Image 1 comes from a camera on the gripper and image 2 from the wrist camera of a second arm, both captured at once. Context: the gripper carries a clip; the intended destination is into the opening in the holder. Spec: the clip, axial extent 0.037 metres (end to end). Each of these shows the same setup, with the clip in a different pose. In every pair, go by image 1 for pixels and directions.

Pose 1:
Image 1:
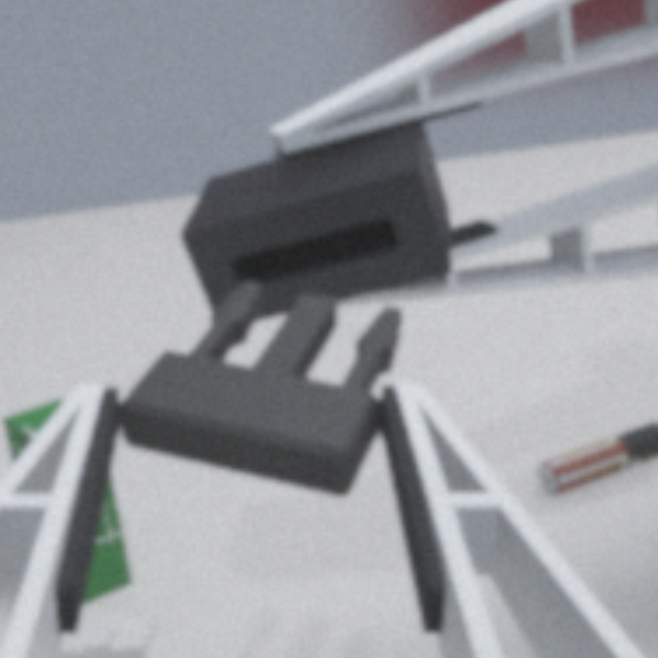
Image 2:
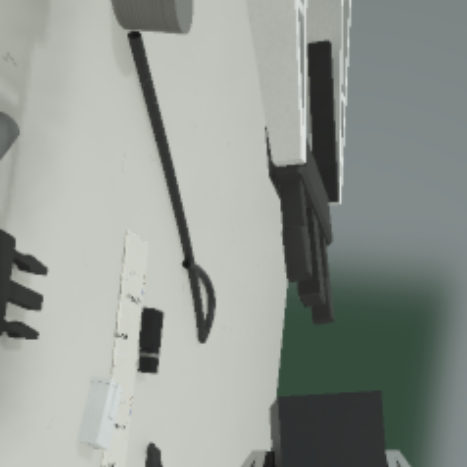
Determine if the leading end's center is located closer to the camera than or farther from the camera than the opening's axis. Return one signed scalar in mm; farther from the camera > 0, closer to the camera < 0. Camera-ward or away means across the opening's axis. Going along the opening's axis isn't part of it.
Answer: -1.8
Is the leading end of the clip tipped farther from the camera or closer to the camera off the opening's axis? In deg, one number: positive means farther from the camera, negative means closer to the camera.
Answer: -7
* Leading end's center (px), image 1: (321, 308)
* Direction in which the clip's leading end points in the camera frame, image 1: [0.38, -0.49, 0.78]

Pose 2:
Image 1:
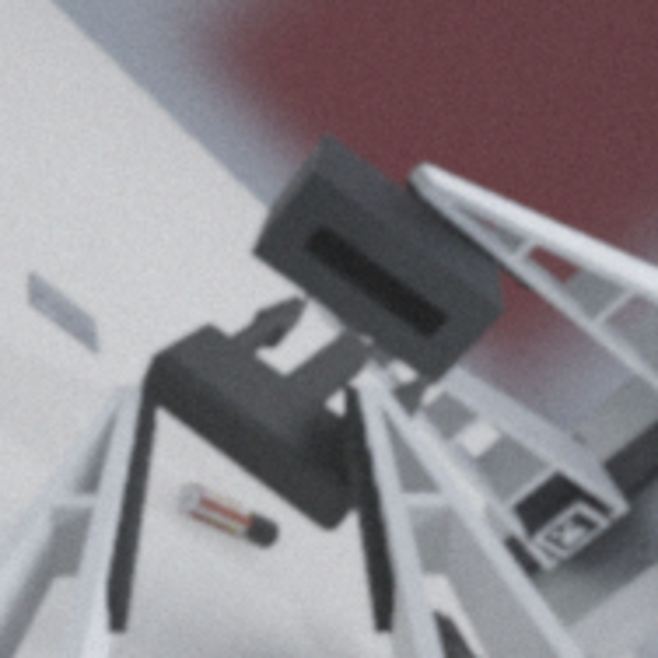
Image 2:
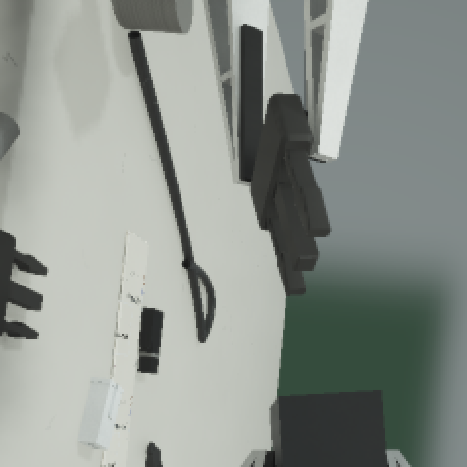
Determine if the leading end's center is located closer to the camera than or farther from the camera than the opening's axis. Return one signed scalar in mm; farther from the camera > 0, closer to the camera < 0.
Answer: -1.2
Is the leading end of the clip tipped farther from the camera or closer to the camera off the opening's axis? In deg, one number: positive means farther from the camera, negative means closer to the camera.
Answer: 2
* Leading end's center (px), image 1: (354, 350)
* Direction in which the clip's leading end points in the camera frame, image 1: [0.49, -0.27, 0.83]

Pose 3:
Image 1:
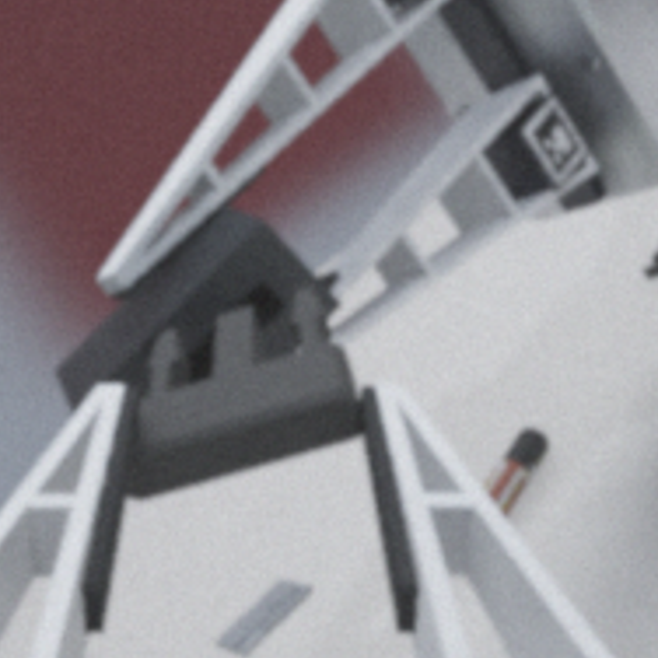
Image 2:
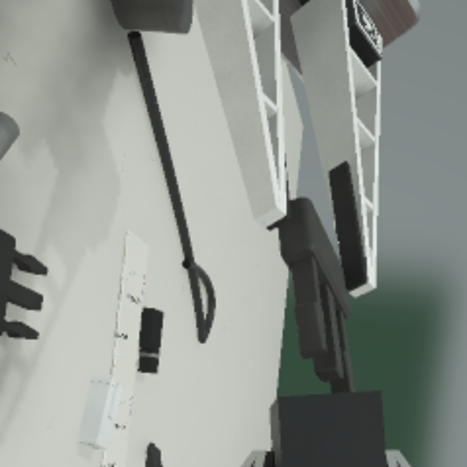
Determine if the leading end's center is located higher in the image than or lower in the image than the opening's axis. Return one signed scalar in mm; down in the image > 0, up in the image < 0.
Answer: -6.4
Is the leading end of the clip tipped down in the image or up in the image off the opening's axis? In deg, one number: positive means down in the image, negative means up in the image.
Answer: -14
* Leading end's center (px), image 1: (239, 323)
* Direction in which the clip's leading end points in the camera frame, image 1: [0.00, -0.41, 0.91]
